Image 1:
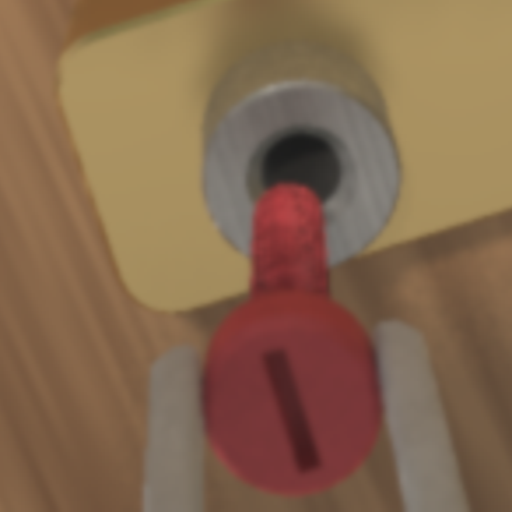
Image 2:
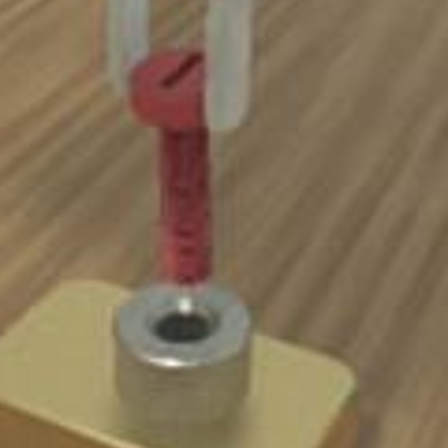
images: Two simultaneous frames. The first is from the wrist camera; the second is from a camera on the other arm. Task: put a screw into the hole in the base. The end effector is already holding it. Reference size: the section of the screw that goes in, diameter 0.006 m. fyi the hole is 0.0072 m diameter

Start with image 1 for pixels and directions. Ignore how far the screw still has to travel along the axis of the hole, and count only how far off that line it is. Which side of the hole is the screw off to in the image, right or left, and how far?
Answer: Left, 1.5 mm
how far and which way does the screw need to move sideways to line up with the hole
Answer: 1.5 mm right
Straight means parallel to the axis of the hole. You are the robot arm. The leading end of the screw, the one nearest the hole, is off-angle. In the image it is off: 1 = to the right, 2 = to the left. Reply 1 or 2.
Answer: 1
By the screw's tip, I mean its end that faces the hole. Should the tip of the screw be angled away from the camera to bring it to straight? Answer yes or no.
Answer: no
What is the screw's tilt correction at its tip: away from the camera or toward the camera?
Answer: The tip needs 5° toward the camera.
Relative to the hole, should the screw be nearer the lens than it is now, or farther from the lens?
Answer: Farther
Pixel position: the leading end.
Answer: (288, 218)
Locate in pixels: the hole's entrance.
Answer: (301, 179)
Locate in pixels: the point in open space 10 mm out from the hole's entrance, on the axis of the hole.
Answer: (309, 237)
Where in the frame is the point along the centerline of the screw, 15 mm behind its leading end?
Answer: (289, 307)
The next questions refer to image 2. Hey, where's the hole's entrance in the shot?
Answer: (182, 320)
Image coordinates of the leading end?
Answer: (187, 272)
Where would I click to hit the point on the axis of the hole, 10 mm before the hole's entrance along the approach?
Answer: (183, 253)
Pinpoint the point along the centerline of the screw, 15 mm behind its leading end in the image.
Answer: (184, 170)
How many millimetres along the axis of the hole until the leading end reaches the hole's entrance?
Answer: 8.3 mm
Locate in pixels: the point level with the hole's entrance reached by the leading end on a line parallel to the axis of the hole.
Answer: (187, 328)
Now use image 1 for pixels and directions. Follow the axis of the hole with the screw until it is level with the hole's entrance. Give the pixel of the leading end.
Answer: (283, 171)
